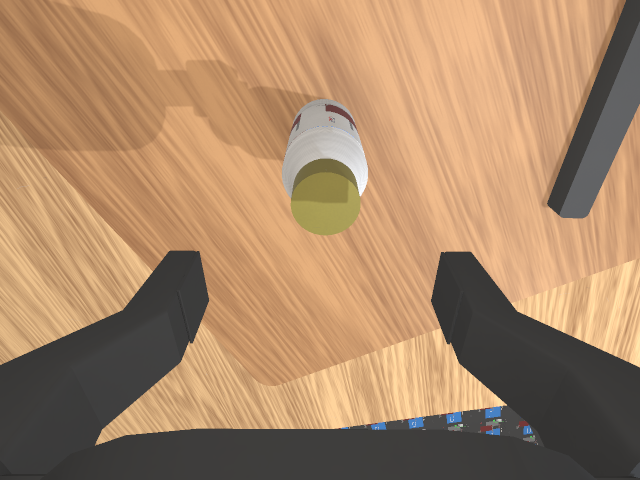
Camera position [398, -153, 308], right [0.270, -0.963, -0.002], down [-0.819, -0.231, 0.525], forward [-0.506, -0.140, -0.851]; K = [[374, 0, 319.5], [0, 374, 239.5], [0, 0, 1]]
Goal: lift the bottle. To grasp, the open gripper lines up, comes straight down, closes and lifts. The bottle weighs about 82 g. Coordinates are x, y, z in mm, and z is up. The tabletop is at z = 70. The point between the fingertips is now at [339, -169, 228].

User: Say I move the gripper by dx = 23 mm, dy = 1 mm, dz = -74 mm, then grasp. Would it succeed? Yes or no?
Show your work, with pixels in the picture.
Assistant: Open fingertips: [257, 121] and [410, 122]
Their height above the table: 84 mm
Way in: clear.
Between the pads: nothing. They close 5 mm to the side of it.
Answer: No
